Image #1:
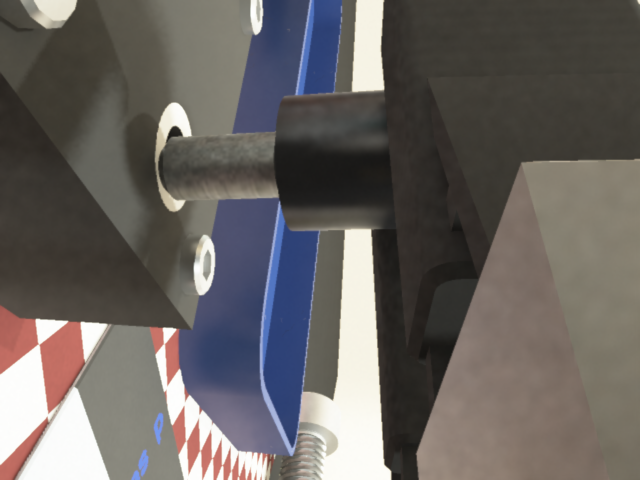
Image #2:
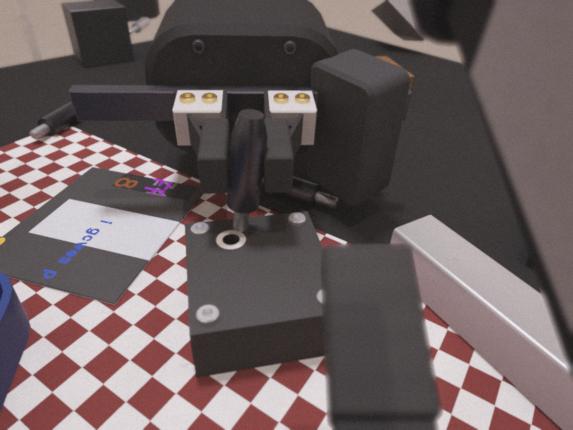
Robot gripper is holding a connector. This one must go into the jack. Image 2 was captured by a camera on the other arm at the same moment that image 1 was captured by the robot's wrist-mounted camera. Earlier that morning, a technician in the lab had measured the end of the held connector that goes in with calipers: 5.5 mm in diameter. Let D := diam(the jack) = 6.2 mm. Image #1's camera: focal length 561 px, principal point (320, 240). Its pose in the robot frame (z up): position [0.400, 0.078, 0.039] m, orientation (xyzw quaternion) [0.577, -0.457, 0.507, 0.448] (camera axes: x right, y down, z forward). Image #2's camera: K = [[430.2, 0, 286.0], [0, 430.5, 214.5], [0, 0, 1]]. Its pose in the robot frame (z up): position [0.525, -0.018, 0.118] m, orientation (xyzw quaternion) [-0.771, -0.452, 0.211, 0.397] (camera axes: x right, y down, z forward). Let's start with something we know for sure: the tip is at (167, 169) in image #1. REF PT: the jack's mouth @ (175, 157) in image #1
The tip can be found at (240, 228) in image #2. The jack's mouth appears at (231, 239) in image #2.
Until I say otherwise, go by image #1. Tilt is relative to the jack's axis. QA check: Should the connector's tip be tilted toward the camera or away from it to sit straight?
The tip should be tilted 4.2° toward the camera.
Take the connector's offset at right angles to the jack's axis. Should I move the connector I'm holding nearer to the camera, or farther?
I should move it farther.
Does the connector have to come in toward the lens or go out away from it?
out
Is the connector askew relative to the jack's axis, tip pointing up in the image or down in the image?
down
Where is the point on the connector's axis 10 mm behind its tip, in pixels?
(279, 164)
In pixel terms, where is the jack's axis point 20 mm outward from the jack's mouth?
(383, 166)
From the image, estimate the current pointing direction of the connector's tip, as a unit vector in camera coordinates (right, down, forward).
[-0.99, 0.02, 0.16]
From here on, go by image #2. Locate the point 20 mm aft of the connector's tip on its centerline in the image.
(244, 181)
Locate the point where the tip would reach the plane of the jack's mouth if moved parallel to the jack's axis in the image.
(240, 231)
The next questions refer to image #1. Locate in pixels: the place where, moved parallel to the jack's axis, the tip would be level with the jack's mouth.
(153, 168)
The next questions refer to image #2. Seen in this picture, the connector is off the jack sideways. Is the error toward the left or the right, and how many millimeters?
Toward the right, 3.4 mm
